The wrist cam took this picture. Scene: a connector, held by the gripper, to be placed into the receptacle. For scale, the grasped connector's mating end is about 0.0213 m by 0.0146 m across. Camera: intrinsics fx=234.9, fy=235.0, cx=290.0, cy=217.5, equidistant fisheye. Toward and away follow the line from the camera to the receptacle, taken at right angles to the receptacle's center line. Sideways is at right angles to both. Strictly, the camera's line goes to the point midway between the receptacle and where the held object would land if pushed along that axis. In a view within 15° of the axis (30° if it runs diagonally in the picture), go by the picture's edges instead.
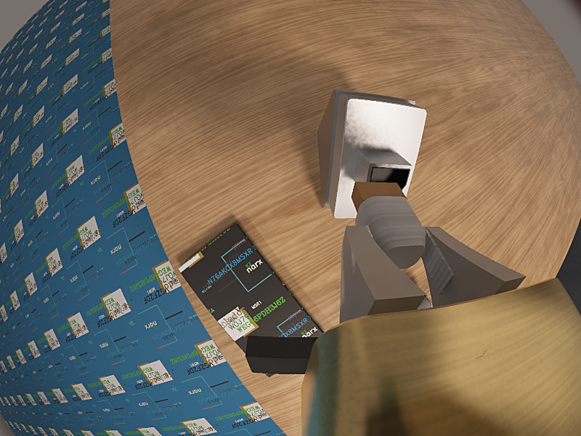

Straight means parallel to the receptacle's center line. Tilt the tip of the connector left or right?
Left
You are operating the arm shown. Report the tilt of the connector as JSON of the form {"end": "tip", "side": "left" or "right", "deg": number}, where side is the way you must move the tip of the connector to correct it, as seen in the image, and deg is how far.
{"end": "tip", "side": "left", "deg": 6}
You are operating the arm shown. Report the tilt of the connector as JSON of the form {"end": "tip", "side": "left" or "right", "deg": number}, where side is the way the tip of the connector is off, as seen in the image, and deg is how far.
{"end": "tip", "side": "right", "deg": 6}
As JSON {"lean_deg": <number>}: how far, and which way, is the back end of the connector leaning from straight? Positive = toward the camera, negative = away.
{"lean_deg": -6}
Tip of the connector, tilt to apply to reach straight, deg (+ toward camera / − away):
-6°
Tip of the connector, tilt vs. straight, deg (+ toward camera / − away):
6°
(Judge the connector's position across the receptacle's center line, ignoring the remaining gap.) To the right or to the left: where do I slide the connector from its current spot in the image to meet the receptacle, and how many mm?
To the right, 11 mm
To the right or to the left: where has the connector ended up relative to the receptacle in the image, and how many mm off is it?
To the left, 11 mm
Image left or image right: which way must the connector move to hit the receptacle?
Image right
